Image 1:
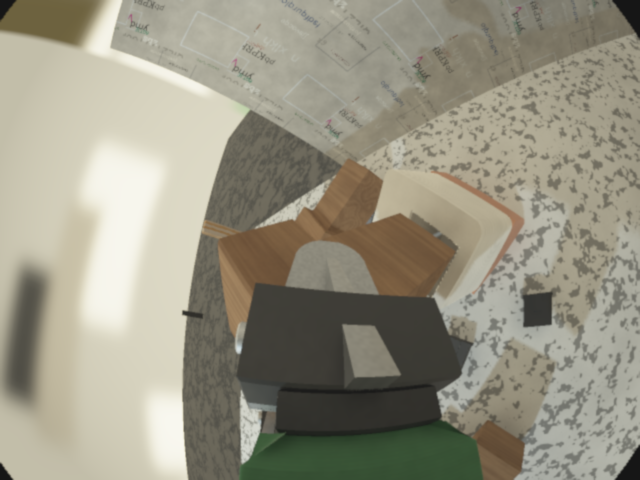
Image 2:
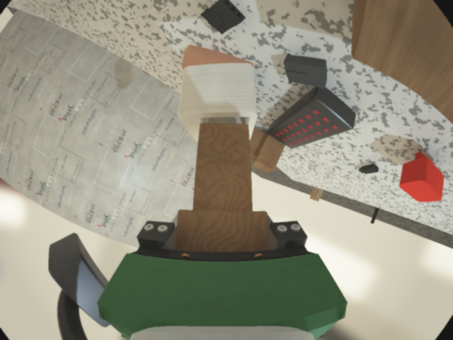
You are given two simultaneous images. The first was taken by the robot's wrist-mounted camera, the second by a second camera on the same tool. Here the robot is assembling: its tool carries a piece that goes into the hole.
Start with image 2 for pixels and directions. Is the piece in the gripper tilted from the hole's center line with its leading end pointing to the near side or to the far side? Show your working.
If it were straight, the piece would be seen about 72° from end-on
It's seen about 57° from end-on
Its rear end leans 72 - 57 = 15° to the near side, so its leading end points to the far side
Answer: far side

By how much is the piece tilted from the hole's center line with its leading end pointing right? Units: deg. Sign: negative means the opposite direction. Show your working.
Leading end at (224, 135)
50 mm back along its center line: (222, 191)
If it were straight, that would be at (223, 193)
The difference has a component of 0.8 px left
At about 1.26 px/mm, that's 0.8 / 1.26 = 0.6 mm
Its rear end leans asin(0.6 / 50) = 1° that way, so its leading end points right
Answer: 1

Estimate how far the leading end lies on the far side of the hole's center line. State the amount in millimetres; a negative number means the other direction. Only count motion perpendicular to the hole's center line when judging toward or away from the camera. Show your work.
Image 2: leading end at (224, 135), hole at (225, 126)
Image 1: leading end at (414, 257), hole at (422, 255)
Let g be the gap along the axis, d the offset away from image 2's camera, and s the offset to the right in image 2
s ≈ -1.6 mm
In image 2 it looks 8.2 mm out along the axis: 0.93 g + 0.36 d = 8.2
In image 1 it looks 0.1 mm across the axis (down is positive): -0.76 d + 0.65 s = 0.1
Solving: g = 9.4 mm, d = -1.5 mm
Answer: -1.5

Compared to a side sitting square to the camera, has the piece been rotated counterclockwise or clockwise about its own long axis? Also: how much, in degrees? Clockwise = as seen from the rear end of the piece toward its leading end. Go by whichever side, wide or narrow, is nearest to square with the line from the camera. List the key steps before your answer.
Across its leading end, its midline runs from (203, 135) to (244, 136)
Square to the camera, that would run from (203, 135) to (244, 135)
So it's rolled about 0°
Answer: 0 degrees
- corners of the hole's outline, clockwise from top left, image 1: (411, 212), (457, 247), (429, 298), (393, 261)
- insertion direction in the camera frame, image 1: [0.91, -0.12, 0.39]
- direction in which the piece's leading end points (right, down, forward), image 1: [0.78, -0.26, 0.57]
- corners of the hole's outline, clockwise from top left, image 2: (200, 118), (248, 117), (245, 132), (208, 133)
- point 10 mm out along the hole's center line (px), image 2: (225, 136)
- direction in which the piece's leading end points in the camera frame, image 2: [0.02, -0.93, 0.36]
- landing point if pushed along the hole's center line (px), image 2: (224, 125)
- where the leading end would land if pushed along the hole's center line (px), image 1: (424, 254)
